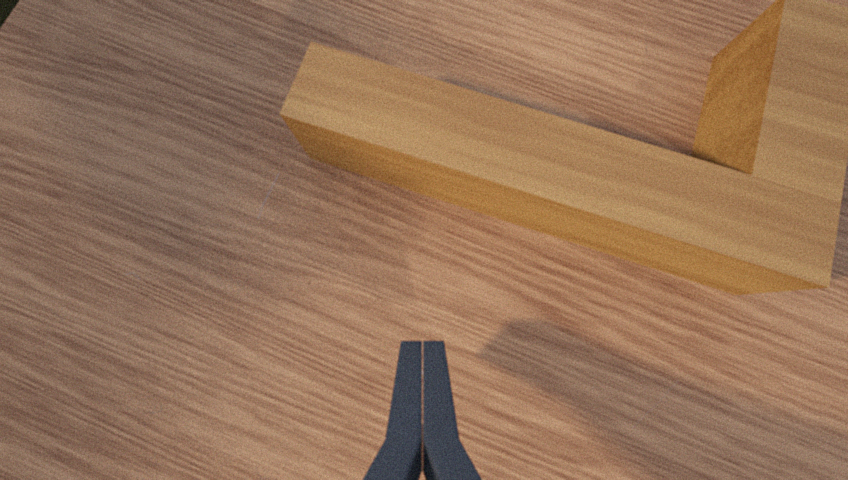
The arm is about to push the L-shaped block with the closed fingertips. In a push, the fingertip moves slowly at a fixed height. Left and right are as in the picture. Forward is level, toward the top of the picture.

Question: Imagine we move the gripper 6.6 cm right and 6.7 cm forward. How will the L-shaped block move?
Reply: It slides along with almost no turn.
